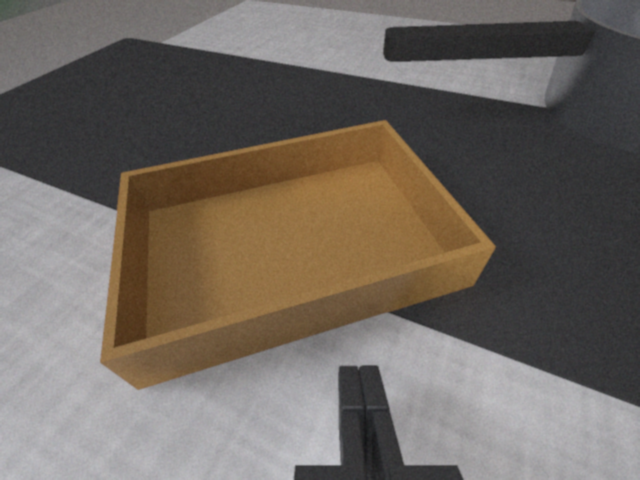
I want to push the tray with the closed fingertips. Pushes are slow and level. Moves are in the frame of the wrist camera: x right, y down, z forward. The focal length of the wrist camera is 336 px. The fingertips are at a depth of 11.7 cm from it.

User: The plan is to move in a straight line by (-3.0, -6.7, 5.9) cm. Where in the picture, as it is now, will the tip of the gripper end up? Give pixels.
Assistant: (287, 218)

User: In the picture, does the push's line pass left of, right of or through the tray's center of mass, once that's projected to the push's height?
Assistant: Through it

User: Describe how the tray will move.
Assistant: It slides along with almost no turn.
